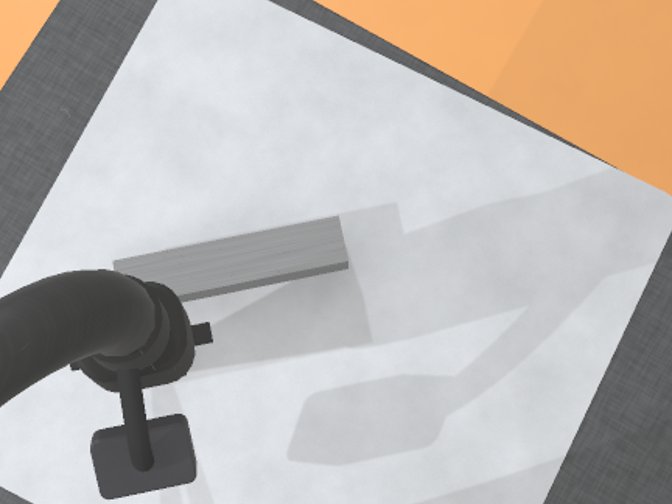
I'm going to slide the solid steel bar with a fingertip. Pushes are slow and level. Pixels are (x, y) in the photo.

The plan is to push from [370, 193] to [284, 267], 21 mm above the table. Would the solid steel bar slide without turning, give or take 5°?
No
